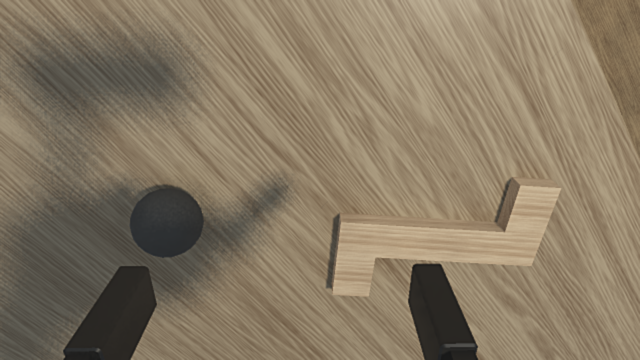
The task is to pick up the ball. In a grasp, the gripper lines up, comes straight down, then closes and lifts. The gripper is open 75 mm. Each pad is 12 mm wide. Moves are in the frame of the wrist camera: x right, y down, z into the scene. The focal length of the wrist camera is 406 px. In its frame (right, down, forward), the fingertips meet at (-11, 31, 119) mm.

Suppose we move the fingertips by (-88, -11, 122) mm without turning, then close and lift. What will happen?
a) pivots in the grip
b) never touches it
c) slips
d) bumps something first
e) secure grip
e

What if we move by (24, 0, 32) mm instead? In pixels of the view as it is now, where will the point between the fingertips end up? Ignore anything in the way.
(355, 262)

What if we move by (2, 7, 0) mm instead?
(287, 309)

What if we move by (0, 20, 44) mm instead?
(292, 305)

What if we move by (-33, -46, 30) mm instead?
(200, 138)

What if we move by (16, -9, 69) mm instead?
(330, 227)

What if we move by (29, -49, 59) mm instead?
(360, 137)

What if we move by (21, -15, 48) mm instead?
(344, 218)

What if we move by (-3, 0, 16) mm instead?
(276, 272)
